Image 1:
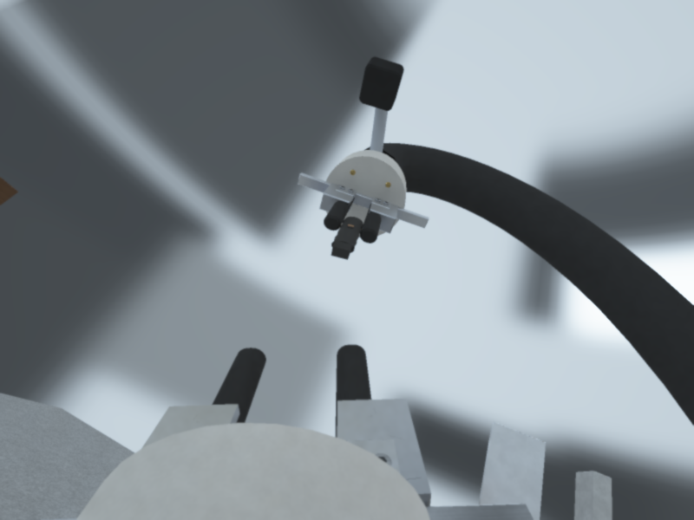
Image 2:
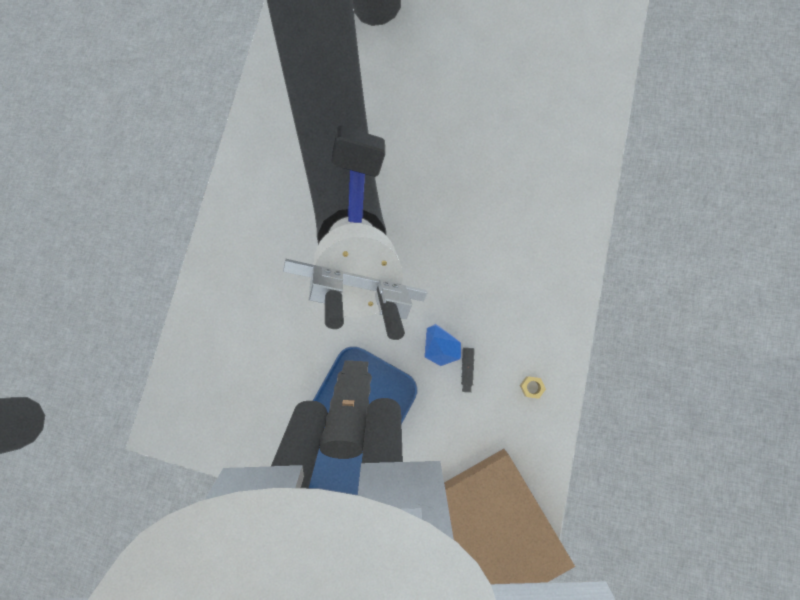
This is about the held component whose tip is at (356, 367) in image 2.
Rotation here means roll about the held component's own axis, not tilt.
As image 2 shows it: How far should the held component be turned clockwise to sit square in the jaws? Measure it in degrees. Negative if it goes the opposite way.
-6
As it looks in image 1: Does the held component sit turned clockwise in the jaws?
no
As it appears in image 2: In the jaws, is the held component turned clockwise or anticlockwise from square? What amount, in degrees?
6 deg clockwise
